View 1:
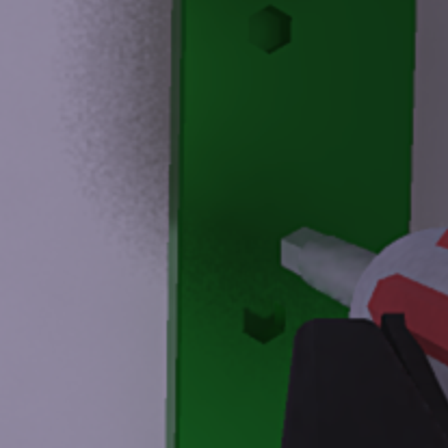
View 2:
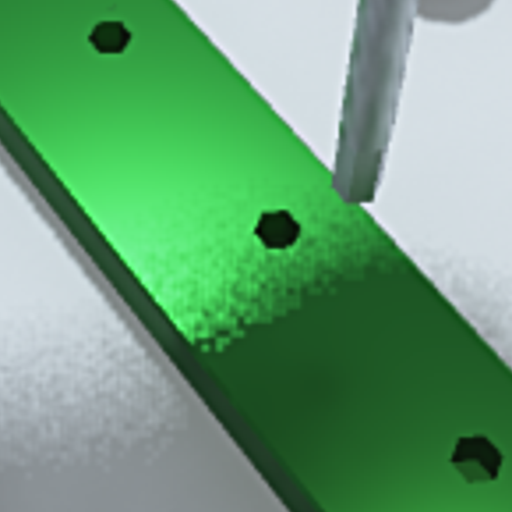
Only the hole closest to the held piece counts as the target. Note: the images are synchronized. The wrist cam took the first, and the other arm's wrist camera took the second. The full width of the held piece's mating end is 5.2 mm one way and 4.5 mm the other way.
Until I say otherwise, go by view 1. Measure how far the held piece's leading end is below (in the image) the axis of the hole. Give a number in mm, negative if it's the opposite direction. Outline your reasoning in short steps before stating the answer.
Tip at (303, 251), hole at (264, 320)
Gap along the axis ≈ 22.1 mm
Pushed straight in, it lands at (261, 232)
Its miss has a component of 88.0 px toward the top of the picture
Scale that way ≈ 8.51 px/mm
Offset = 88.0 / 8.51 = 10.3 mm
So: -10.3
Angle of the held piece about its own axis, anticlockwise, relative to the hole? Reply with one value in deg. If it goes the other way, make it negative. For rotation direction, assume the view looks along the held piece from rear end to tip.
0
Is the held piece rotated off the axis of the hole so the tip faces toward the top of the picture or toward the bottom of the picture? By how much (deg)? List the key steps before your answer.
Tip at (303, 251)
30 mm back along its center line: (377, 288)
If it were straight, that would be at (381, 288)
The difference has a component of 0.1 px toward the bottom of the picture
At about 11.71 px/mm, that's 0.1 / 11.71 = 0.0 mm
Its rear end leans asin(0.0 / 30) = 0° that way
So: 0 degrees
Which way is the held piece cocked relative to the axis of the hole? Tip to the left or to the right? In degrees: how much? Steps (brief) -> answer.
Tip at (303, 251)
30 mm back along its center line: (377, 288)
If it were straight, that would be at (381, 288)
The difference has a component of 3.3 px to the left
At about 11.8 px/mm, that's 3.3 / 11.8 = 0.3 mm
Its rear end leans asin(0.3 / 30) = 1° that way, so its tip points to the right
So: 1 degree right
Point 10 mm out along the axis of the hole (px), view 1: (281, 333)
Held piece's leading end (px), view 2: (355, 186)
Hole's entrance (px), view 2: (277, 229)
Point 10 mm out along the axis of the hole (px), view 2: (282, 182)
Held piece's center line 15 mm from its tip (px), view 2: (371, 99)
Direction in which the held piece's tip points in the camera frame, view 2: [-0.02, 0.64, 0.76]
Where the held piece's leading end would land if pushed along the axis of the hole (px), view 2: (338, 292)
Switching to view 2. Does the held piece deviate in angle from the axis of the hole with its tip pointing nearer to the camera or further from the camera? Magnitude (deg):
0 degrees
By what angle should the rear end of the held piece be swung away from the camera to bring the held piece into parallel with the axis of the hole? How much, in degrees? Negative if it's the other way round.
0
